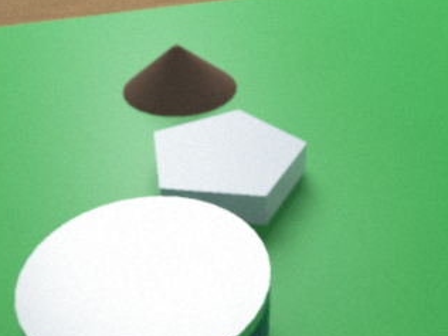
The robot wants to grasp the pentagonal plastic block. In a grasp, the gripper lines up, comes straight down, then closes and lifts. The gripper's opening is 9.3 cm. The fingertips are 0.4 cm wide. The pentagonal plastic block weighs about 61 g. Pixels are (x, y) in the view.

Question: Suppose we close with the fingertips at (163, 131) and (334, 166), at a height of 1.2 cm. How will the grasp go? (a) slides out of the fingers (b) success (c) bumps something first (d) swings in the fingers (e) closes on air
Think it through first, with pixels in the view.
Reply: Way in: clear.
The fingers overlap it by 0.5 cm from their tips.
Width at the pads: 6.7 cm
Once gripped, the pads press on it about 20° from head-on.
Weight: about 61 g
Center of mass: (226, 165), 1.2 cm horizontally from the middle of where it's gripped
The pads can hold that.
Answer: b
